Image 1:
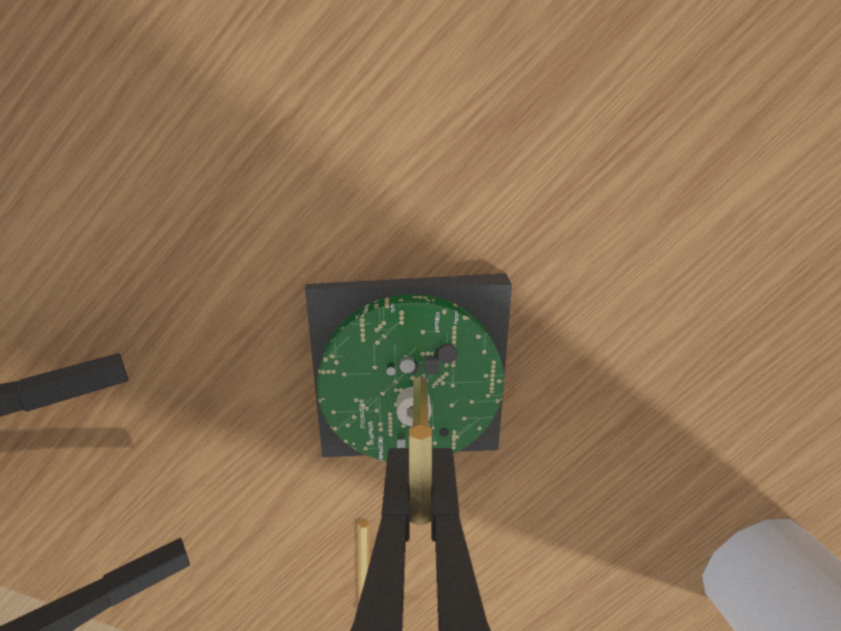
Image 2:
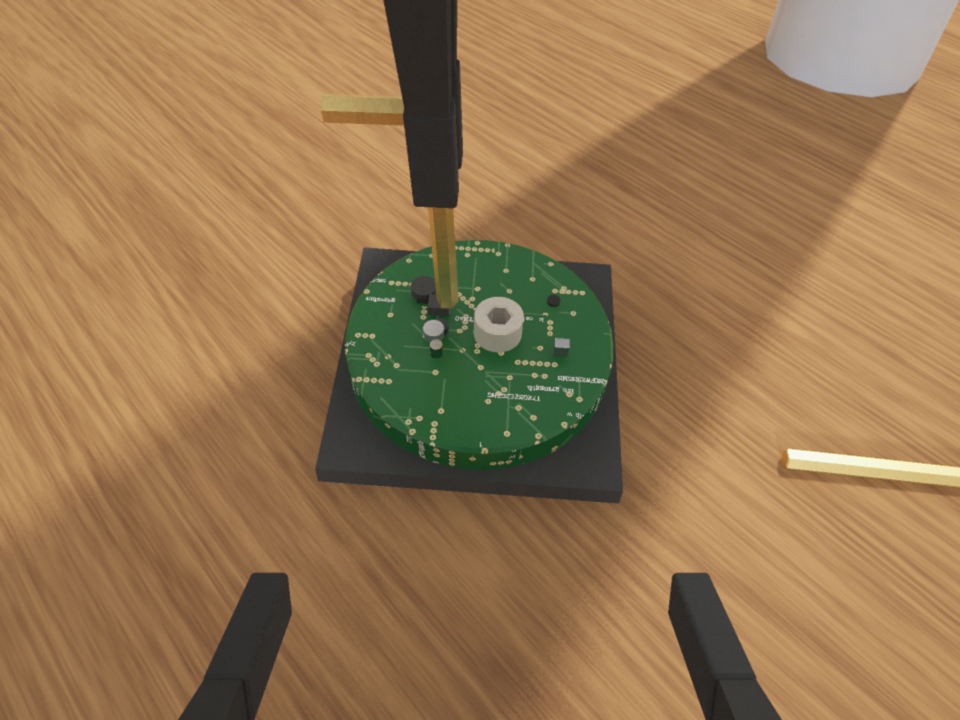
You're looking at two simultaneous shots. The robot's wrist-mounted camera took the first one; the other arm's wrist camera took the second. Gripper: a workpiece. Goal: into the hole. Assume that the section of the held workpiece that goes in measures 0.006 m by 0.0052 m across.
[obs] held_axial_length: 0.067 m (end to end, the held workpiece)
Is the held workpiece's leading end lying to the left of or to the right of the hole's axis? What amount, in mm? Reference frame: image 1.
Right, 3.6 mm
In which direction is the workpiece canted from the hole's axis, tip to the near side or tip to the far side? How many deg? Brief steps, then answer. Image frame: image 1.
If it were straight, the workpiece would be seen about 31° from end-on
It's seen about 29° from end-on
Its rear end leans 31 - 29 = 2° to the near side, so its tip points to the far side
So: Far side, 2°
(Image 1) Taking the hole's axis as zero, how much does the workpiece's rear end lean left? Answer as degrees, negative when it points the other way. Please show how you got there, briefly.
Tip at [420, 382]
50 mm back along its center line: [420, 470]
If it were straight, that would be at [431, 475]
The difference has a component of 10.7 px left
At about 3.56 px/mm, that's 10.7 / 3.56 = 3.0 mm
Its rear end leans asin(3.0 / 50) = 3° that way, so its tip points right
So: +3
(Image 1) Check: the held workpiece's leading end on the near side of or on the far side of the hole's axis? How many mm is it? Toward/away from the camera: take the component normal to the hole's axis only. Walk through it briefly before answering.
Image 1: tip at [420, 382], hole at [414, 412]
Image 2: tip at [447, 301], hole at [499, 314]
Let g be the gap along the axis, d the offset away from image 1's camera, and s the offset to the right in image 1
s ≈ 3.6 mm
In image 1 it looks -10.9 mm out along the axis: 0.57 g + 0.82 d - 0.01 s = -10.9
In image 2 it looks -14.5 mm across the axis (right is positive): 0.99 d - 0.1 s = -14.5
Solving: g = 1.5 mm, d = -14.3 mm
So: Near side, 14.3 mm
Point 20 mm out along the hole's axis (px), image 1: [417, 445]
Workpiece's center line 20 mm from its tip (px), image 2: [444, 254]
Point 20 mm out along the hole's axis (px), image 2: [503, 265]
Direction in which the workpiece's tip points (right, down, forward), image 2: [0.01, 0.53, 0.85]
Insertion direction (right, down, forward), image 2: [-0.03, 0.58, 0.81]
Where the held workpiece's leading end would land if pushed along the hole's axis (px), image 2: [447, 304]
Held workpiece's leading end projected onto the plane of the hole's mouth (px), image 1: [420, 380]
